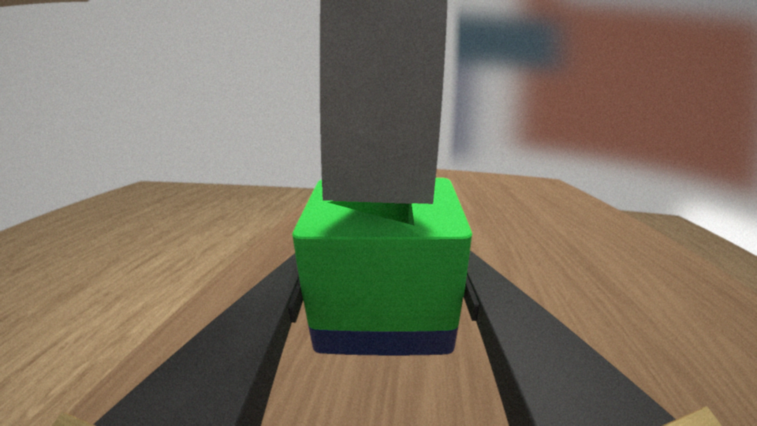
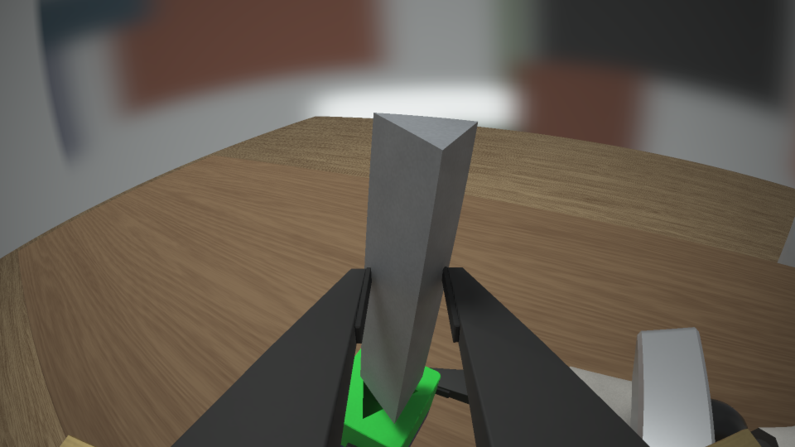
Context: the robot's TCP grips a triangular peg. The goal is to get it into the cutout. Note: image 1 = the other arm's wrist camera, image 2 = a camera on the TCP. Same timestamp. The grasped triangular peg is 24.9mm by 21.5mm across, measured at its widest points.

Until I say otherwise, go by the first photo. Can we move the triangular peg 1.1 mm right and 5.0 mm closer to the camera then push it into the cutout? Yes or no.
No. That move goes the wrong way. Swing the triangular peg's back end 3 degrees left, pivoting on its tip. Roll it 31 degrees clockwise, as seen from its back end. Move the triangular peg 1.1 mm right and 5.0 mm farther from the camera. Then push it straight in.
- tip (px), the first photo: (378, 190)
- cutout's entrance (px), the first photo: (383, 202)
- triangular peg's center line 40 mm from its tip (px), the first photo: (383, 18)
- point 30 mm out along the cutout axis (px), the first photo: (381, 85)
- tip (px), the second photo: (392, 391)
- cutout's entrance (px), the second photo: (381, 391)
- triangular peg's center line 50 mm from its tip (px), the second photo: (406, 302)
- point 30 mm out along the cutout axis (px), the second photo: (385, 349)
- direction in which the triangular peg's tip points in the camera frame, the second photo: [-0.09, 0.84, 0.54]
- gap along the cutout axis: 5.4 mm
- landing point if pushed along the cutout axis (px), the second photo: (391, 398)
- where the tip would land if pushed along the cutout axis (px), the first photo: (378, 210)
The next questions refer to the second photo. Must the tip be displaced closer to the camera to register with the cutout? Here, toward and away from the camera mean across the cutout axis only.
no
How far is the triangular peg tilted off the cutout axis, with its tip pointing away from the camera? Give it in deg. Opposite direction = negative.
-3
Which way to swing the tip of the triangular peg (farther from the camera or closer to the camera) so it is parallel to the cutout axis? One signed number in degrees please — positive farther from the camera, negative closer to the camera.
3
